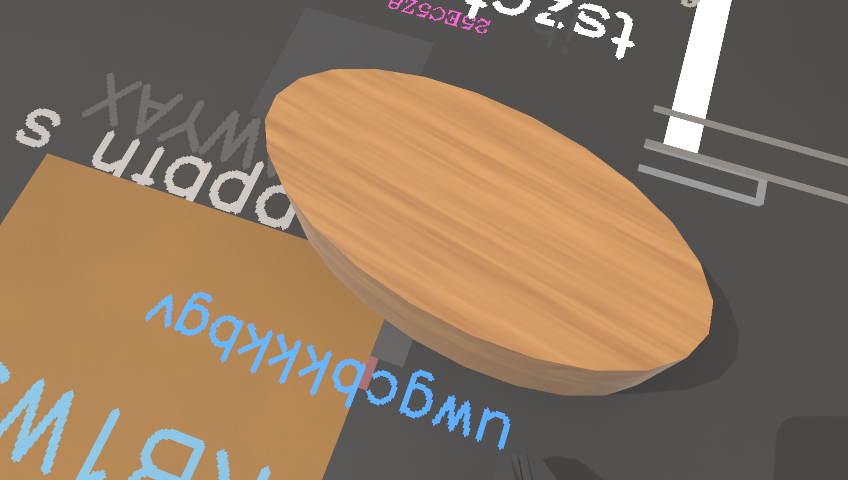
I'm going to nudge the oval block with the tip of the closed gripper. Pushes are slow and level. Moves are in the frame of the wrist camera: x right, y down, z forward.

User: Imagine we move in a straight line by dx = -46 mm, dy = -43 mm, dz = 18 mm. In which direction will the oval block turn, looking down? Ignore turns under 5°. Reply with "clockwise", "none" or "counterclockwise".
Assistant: none

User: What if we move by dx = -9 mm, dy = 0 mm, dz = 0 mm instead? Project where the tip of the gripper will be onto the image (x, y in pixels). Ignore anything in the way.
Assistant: (470, 479)
